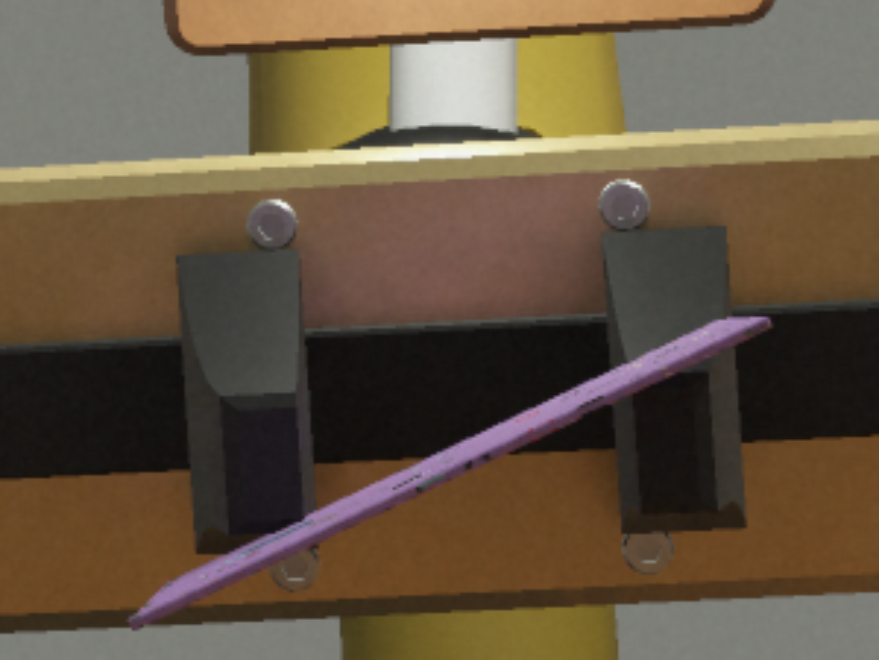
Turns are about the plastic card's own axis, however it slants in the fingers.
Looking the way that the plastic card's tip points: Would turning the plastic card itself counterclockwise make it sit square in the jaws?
yes
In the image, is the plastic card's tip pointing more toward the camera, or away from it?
toward
